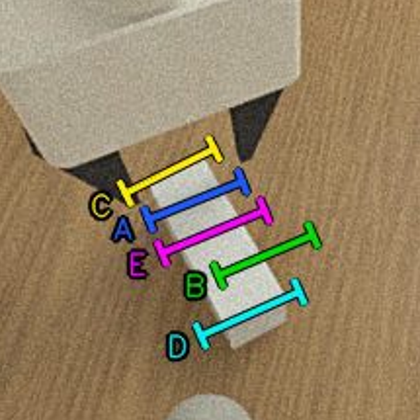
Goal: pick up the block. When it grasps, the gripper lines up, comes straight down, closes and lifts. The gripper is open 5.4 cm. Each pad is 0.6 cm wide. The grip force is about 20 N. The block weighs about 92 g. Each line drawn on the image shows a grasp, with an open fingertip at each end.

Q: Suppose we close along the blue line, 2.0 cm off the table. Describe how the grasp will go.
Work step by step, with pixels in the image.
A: Open fingertips: (148, 219) and (242, 181)
Way in: clear.
The fingers overlap it by 1.5 cm from their tips.
Width at the pads: 3.1 cm
Once gripped, the pads press on it head-on.
Weight: about 92 g
Center of mass: (217, 252), 3.2 cm horizontally from the middle of where it's gripped
The pads can hold that.
Answer: It's held firmly, and lifts cleanly.
